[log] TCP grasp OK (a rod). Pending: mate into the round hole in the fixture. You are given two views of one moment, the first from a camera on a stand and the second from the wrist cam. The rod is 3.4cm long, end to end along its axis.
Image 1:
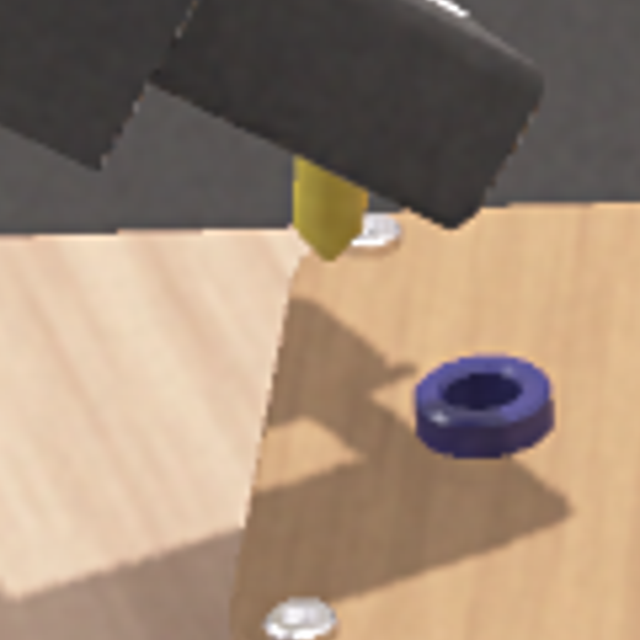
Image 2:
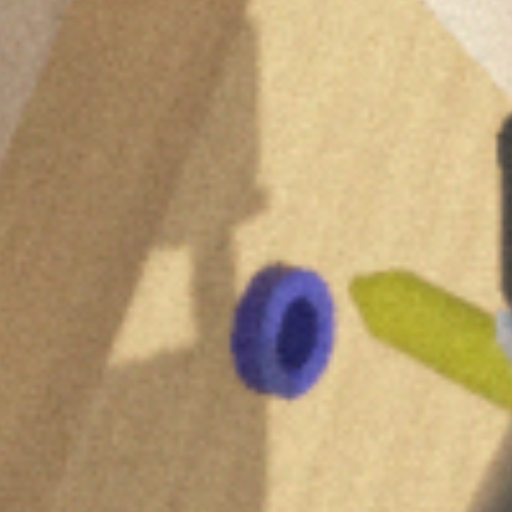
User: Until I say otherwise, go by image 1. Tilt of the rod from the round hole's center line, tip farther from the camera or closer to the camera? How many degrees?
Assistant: 14 deg farther

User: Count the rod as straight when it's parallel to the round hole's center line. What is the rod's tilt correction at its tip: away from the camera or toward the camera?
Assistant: The tip needs 14° toward the camera.

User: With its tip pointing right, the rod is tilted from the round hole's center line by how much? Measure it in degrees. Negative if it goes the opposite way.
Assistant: -6

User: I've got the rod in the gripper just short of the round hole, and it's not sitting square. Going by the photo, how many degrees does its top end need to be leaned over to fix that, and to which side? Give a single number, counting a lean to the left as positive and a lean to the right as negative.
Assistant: 6°

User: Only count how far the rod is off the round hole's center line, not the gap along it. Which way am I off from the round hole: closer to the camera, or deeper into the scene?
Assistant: Deeper into the scene.
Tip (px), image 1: [328, 254]
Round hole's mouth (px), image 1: [482, 386]
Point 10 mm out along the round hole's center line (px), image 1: [471, 262]
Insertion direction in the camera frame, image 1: [0.09, 0.89, 0.44]
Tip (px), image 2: [354, 284]
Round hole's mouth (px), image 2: [302, 335]
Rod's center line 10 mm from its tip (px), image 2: [477, 350]
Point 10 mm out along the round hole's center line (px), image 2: [414, 362]
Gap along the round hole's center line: 10.0 mm
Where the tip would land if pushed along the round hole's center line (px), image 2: [241, 259]
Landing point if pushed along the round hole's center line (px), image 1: [340, 377]

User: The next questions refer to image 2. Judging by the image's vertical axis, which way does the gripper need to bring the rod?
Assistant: Down

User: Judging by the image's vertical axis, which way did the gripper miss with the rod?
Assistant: Up
